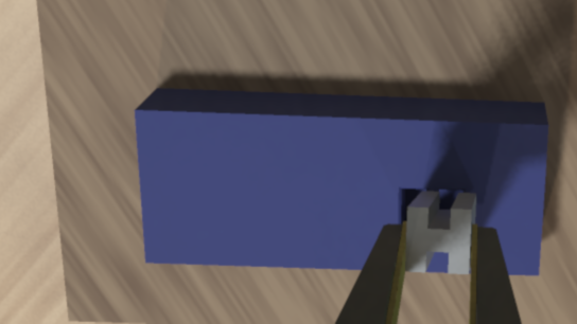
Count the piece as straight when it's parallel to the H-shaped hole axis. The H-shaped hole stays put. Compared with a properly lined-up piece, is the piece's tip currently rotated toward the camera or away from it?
The tip is rotated 20.1° away from the camera.
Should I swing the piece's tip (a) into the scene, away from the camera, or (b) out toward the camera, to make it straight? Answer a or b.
b
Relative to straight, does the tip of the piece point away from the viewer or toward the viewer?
away
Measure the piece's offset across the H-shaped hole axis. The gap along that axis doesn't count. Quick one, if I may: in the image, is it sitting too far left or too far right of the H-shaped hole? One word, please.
right
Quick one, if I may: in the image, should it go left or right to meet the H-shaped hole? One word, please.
left
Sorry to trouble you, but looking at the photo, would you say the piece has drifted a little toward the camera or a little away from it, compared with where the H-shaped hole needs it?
toward
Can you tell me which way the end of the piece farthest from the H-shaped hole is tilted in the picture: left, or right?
Left
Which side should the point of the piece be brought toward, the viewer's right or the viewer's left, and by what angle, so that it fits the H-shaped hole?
The viewer's left, 3.1°
